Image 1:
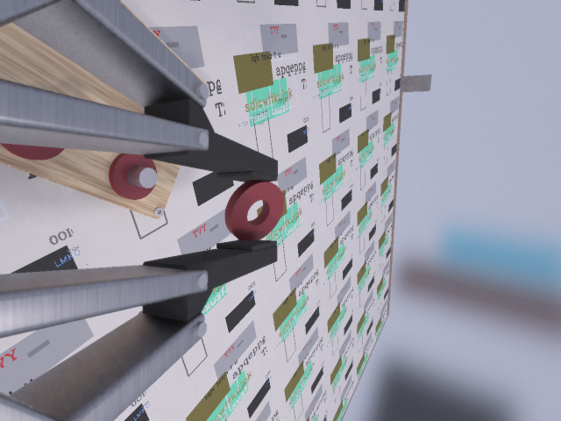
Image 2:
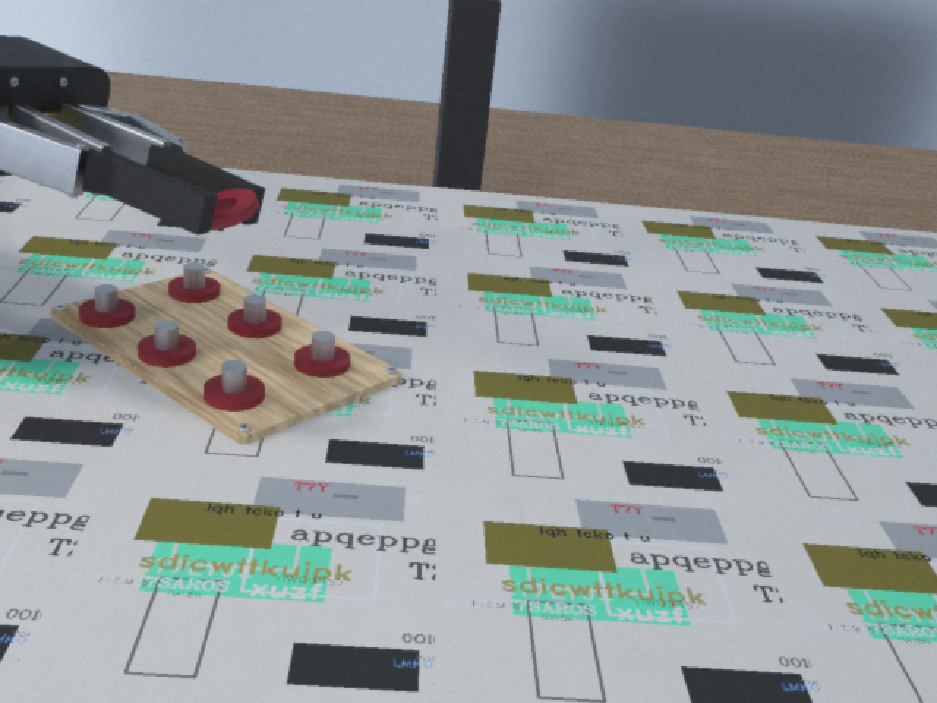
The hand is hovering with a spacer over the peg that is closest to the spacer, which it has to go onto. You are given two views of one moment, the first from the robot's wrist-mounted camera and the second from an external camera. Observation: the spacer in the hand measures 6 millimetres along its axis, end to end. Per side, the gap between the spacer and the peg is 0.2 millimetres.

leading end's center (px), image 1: (252, 208)
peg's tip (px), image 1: (148, 178)
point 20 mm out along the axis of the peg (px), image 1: (168, 181)
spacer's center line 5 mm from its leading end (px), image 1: (257, 212)
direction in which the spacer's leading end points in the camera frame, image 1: [-0.62, -0.40, 0.68]
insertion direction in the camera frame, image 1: [-0.82, -0.16, 0.54]
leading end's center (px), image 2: (227, 214)
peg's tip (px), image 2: (234, 365)
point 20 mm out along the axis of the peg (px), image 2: (234, 332)
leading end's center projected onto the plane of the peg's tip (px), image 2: (226, 370)
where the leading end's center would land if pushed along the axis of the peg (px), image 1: (146, 187)
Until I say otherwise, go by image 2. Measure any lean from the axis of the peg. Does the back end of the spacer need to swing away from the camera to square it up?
Yes
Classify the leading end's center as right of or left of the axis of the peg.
left
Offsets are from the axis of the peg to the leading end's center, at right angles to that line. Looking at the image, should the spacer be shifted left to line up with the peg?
No
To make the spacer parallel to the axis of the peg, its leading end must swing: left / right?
left
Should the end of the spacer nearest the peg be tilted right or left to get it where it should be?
left
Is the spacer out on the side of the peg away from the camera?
No
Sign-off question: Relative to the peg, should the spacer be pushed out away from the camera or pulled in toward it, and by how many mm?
Out away from the camera, 5 mm
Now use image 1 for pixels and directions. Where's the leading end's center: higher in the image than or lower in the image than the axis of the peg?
lower
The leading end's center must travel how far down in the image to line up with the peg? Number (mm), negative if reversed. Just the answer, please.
-6
